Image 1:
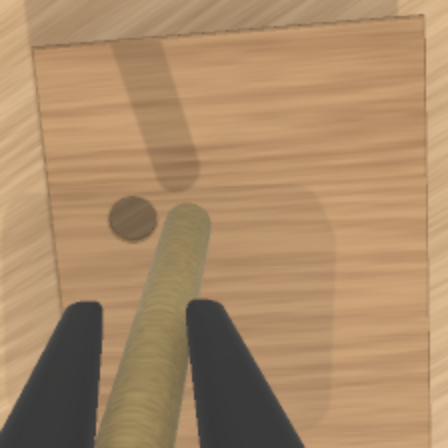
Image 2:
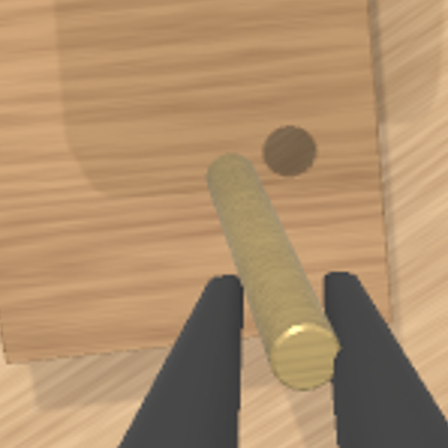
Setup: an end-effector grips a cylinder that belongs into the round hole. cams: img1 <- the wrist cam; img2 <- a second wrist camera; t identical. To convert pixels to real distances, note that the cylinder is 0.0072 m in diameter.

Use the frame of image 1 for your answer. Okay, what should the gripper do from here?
Swing the cylinder's rear end 6 degrees right, pivoting on its tip. Shift the cylinder 9 mm left and 2 mm to the far side. Then push it straight in.
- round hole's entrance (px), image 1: (132, 219)
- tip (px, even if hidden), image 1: (188, 224)
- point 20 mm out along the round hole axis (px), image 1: (126, 267)
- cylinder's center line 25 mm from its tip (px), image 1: (172, 291)
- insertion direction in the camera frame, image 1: [0.05, -0.24, 0.97]
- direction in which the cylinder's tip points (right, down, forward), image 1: [0.15, -0.24, 0.96]
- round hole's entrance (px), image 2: (290, 153)
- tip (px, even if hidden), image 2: (230, 176)
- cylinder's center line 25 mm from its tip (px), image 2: (252, 230)
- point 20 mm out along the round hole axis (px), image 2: (298, 192)
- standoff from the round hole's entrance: 6 mm
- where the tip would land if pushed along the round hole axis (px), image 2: (230, 165)
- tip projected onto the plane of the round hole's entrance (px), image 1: (187, 210)
